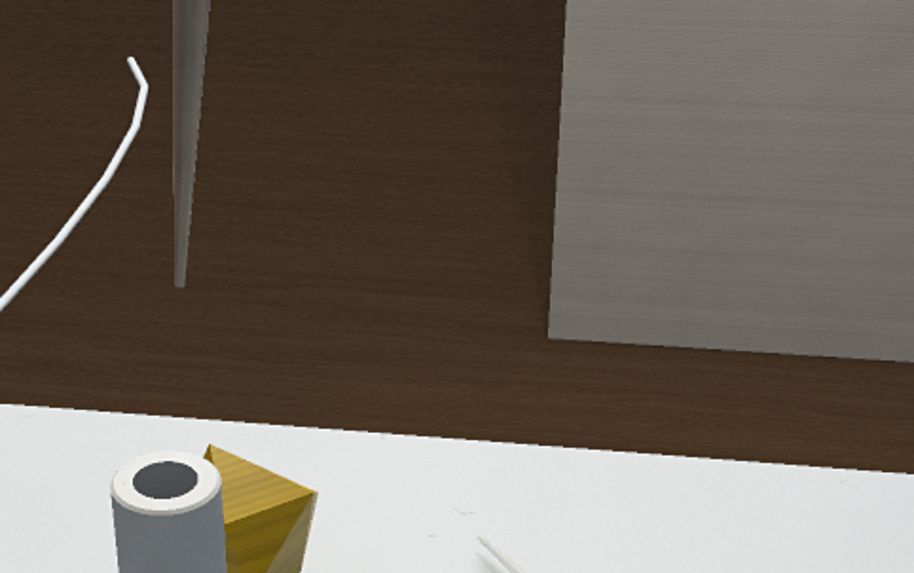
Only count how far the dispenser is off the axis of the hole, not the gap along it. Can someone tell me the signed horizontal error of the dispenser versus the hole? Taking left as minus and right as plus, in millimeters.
+3.0 mm
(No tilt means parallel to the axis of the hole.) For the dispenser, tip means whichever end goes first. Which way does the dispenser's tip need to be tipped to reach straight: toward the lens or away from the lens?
Away from the lens, by 4°.
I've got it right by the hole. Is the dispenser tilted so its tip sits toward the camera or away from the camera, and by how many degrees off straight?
Tip toward the camera, 4°
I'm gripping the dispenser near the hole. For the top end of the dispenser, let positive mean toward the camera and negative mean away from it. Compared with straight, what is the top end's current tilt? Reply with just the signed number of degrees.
-4
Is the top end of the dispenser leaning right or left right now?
Right
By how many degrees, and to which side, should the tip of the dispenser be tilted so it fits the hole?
6° to the right
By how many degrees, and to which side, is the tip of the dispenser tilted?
6° to the left
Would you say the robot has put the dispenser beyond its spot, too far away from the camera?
Yes
